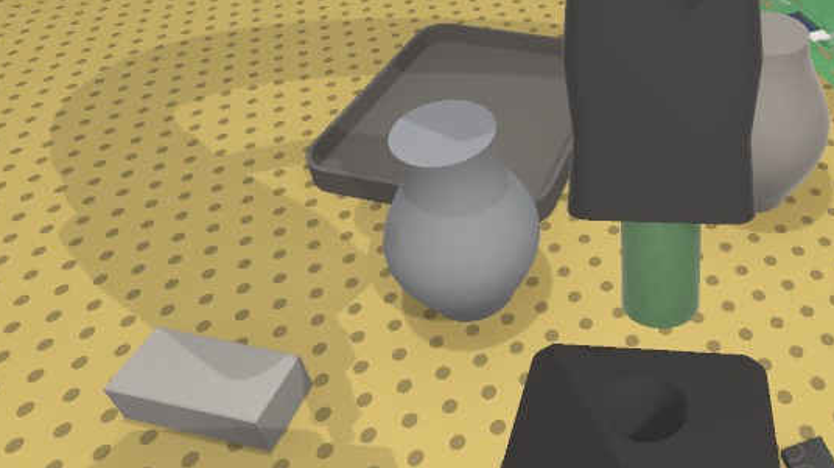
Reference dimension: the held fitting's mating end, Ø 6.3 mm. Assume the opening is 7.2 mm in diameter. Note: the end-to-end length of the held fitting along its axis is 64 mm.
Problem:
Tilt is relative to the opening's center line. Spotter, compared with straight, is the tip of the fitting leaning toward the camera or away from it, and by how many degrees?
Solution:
Toward the camera, 3°
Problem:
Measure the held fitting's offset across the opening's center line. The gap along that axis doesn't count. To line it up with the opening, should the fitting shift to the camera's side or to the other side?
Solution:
the camera's side
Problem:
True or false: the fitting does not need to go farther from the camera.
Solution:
True
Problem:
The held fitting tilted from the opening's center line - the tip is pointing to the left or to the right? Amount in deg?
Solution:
Right, 1°
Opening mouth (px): (645, 406)
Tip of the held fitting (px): (660, 305)
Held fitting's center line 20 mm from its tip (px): (662, 71)
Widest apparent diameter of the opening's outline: 86 px
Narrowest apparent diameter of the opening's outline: 66 px
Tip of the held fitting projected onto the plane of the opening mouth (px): (658, 391)
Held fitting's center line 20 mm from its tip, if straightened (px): (666, 77)
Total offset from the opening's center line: 2 mm
